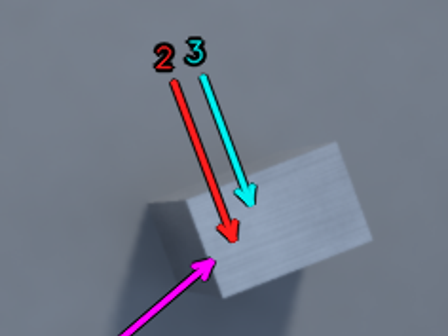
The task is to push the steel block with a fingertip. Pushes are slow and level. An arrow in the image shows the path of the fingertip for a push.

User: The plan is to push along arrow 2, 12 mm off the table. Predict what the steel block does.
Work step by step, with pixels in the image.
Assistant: The push goes from [173, 82] to [232, 238].
In the image, it goes mostly down.
The center of mass is at [252, 220].
The push's line passes left of the center of mass.
Pushing down, left of the center of mass, turns it counterclockwise.
Answer: It slides, and turns counterclockwise by about 50° (seen from above).
